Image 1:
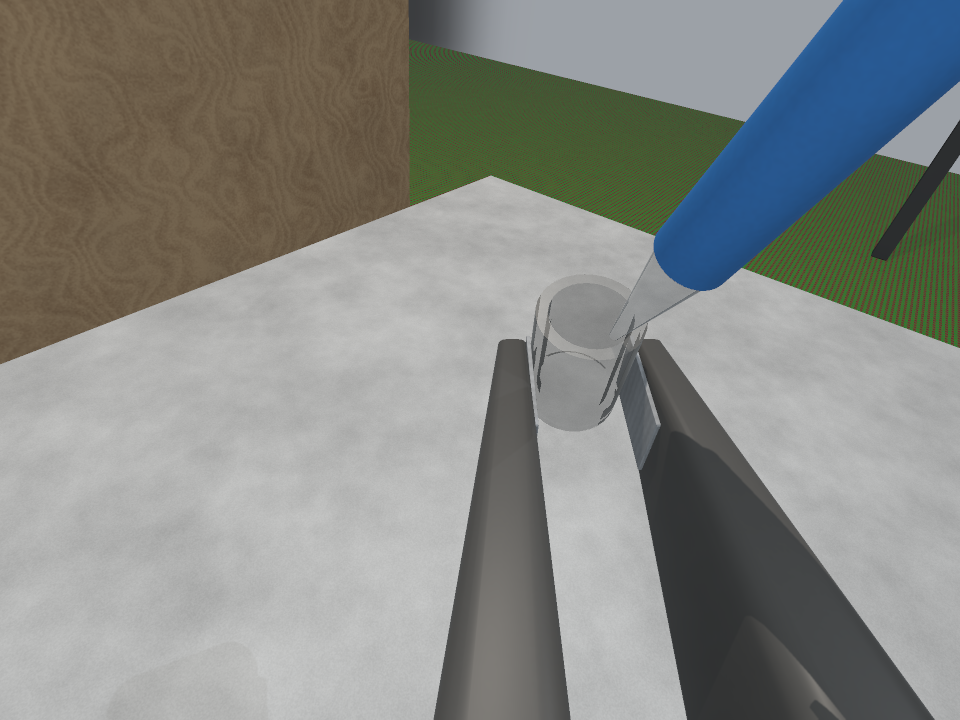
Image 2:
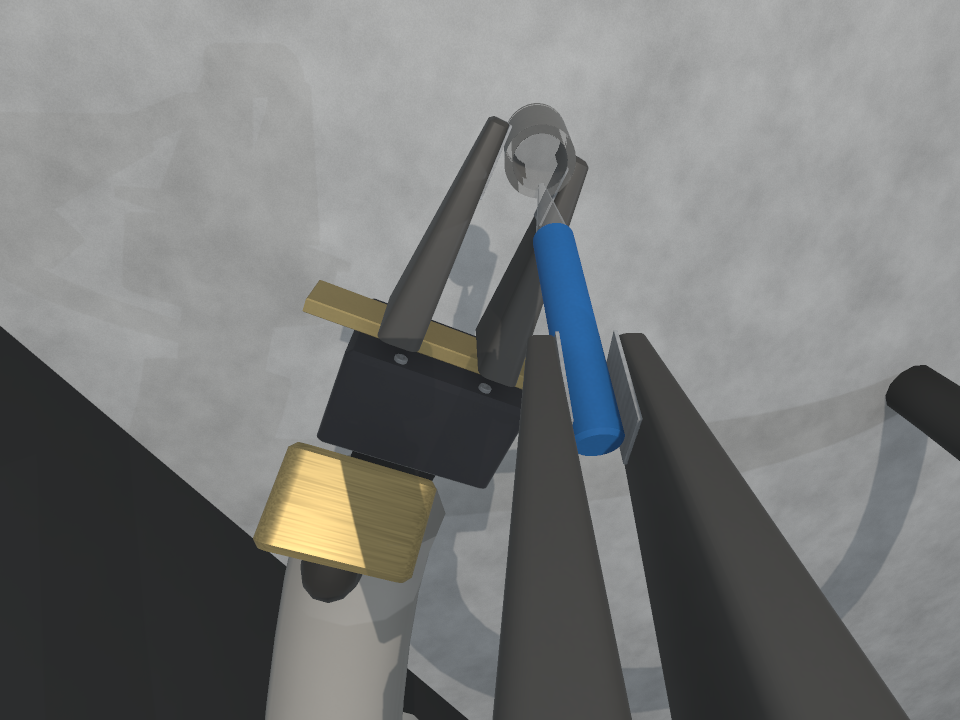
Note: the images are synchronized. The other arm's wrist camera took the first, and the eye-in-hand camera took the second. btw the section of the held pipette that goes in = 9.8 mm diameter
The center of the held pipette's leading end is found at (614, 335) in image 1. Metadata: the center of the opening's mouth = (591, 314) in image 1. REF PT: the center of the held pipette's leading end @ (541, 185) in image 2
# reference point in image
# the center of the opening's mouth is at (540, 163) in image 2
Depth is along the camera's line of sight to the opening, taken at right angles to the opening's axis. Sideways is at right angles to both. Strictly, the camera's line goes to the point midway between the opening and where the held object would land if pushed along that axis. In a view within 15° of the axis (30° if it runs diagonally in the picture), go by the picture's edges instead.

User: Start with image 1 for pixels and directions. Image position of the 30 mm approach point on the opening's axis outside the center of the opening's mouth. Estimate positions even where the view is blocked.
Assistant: (628, 182)
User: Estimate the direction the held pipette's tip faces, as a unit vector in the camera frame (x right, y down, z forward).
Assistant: [-0.18, 0.38, 0.91]
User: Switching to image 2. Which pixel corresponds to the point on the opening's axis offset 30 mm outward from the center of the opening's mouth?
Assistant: (546, 198)
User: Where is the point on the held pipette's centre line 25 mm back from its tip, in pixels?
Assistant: (552, 237)
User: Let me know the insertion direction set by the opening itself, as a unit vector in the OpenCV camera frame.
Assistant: [0.03, -0.63, 0.78]
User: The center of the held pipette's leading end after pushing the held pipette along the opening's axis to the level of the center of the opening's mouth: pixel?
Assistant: (541, 184)
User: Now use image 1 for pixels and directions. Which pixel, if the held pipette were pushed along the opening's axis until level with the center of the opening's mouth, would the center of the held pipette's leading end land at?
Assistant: (613, 337)
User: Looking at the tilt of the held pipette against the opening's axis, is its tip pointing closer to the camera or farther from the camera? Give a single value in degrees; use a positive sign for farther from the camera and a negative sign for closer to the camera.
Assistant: 7
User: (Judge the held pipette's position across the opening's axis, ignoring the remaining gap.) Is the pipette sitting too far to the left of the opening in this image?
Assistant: No
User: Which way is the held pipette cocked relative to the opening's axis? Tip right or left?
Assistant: left
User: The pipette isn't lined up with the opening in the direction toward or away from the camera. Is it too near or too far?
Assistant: Too near
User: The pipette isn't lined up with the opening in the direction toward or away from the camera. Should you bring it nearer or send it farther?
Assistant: Farther
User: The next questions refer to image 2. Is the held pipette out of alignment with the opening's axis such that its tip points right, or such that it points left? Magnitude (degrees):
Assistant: 1° left
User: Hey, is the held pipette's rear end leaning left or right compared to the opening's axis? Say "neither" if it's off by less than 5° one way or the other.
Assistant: neither
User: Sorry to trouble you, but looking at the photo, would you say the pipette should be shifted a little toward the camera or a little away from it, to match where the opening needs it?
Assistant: toward
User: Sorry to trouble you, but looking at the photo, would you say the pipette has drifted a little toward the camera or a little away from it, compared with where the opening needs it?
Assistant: away
